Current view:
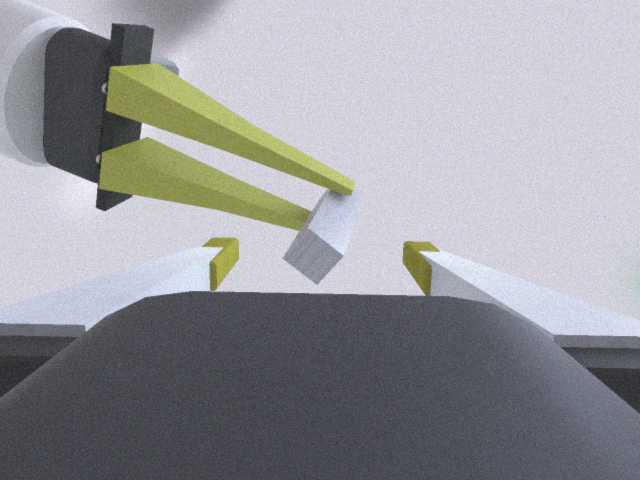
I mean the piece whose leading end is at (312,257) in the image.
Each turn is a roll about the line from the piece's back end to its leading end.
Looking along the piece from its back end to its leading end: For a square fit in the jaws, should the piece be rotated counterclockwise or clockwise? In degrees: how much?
18 deg clockwise

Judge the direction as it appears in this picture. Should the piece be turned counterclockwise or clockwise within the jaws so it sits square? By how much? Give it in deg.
18 deg counterclockwise
